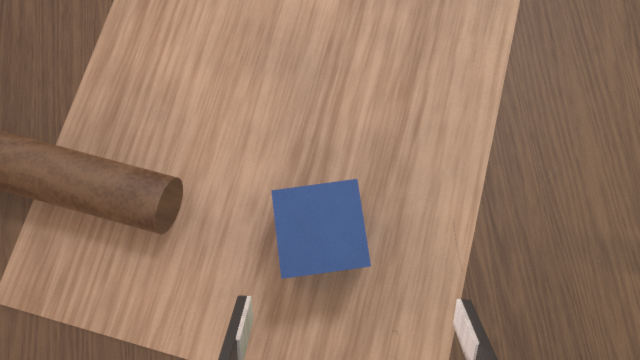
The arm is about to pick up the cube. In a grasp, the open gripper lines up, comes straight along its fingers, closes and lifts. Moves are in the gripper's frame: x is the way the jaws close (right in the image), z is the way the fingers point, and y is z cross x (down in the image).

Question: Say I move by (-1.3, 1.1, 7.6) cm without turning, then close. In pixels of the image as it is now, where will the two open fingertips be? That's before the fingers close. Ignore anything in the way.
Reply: (252, 234) and (393, 236)

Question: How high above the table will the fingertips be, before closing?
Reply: 2.4 cm

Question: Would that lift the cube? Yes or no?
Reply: Yes

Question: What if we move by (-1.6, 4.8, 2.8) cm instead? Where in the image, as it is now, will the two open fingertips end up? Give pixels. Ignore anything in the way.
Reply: (234, 348) and (395, 351)

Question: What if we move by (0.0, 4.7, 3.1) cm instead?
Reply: (268, 342) and (426, 345)

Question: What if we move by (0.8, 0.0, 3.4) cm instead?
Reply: (282, 260) and (453, 262)

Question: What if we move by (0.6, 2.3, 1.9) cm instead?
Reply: (274, 322) and (450, 325)
